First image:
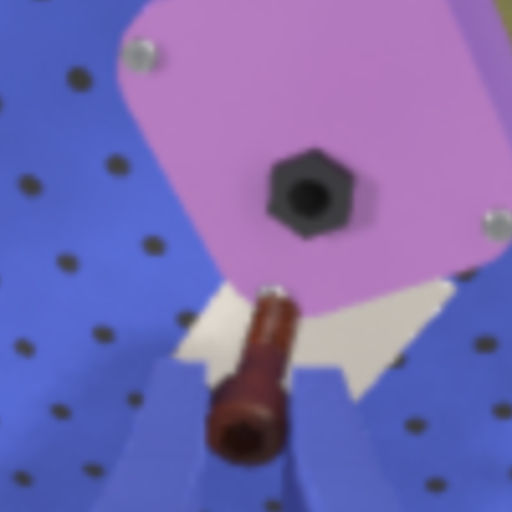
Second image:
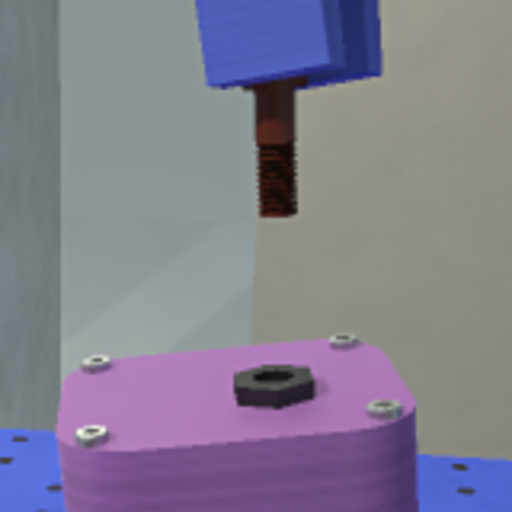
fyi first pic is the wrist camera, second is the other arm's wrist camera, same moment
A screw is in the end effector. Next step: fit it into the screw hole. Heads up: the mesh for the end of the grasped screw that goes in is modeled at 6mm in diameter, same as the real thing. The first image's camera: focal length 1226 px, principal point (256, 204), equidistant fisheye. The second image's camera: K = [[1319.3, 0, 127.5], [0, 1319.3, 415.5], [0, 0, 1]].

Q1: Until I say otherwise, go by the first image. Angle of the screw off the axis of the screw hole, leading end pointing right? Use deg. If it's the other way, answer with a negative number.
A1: -1
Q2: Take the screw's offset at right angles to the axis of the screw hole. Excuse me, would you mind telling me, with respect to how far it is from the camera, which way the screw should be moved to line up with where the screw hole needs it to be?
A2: Nearer the camera
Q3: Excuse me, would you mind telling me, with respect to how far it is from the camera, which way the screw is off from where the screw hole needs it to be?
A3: Too far from the camera
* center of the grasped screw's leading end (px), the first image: (277, 311)
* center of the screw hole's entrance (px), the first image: (309, 199)
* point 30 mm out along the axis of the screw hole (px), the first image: (271, 319)
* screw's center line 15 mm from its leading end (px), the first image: (256, 388)
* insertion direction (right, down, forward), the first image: [0.18, -0.47, 0.86]
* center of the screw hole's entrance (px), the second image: (273, 376)
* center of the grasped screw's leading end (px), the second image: (277, 214)
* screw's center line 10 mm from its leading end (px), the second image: (276, 143)
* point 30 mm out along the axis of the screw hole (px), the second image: (260, 177)
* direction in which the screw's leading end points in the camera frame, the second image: [0.06, 0.94, 0.33]
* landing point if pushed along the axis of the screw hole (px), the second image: (287, 377)
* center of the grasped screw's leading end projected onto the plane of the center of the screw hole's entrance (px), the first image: (307, 214)
